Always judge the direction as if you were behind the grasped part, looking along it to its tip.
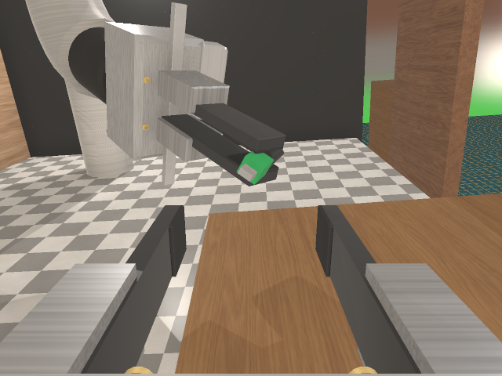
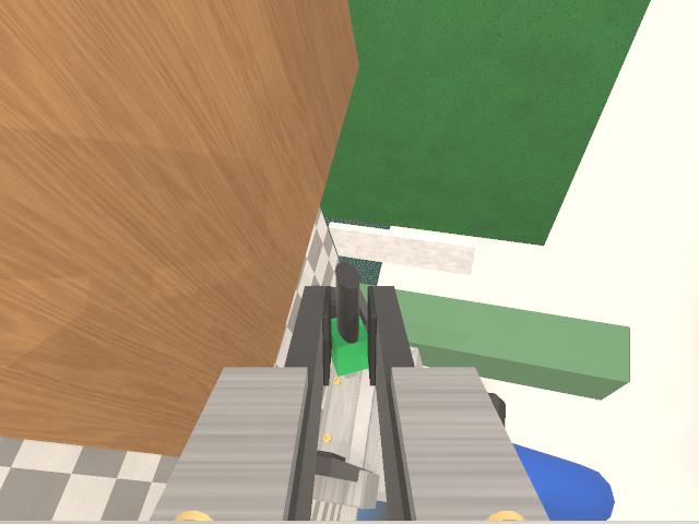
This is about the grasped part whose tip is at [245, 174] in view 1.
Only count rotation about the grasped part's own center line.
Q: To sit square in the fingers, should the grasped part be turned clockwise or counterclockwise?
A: Clockwise
